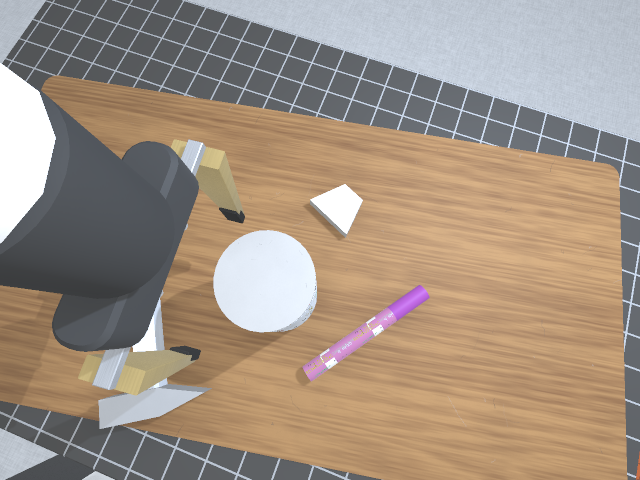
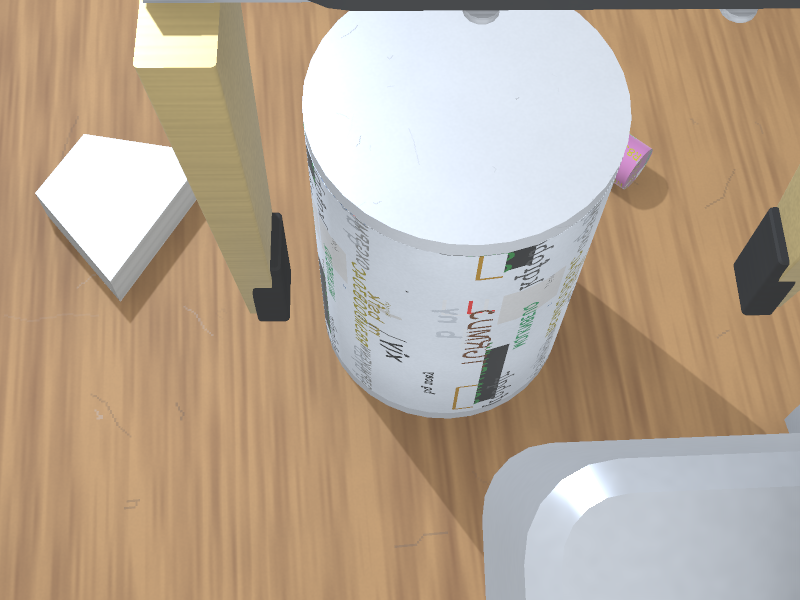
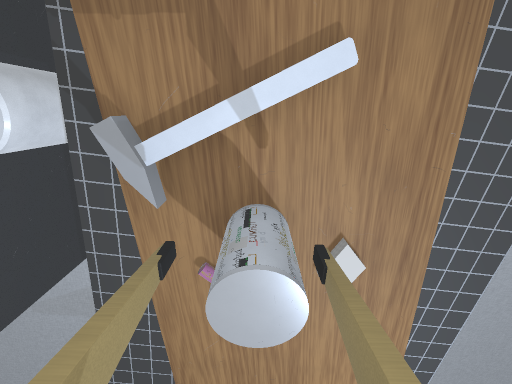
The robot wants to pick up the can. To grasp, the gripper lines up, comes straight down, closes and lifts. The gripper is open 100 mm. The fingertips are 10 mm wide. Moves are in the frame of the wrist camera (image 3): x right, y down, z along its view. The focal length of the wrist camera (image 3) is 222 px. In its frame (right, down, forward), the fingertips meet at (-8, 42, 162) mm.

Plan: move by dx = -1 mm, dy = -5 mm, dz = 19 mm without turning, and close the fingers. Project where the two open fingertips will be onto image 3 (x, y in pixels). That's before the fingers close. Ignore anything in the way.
(182, 236) and (305, 239)

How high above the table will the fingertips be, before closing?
73 mm

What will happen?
It slips out as the fingers close.

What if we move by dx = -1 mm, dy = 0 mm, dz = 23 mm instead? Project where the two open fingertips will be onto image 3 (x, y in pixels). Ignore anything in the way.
(184, 241) and (305, 244)

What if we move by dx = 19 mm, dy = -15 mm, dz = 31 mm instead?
(210, 222) and (325, 225)
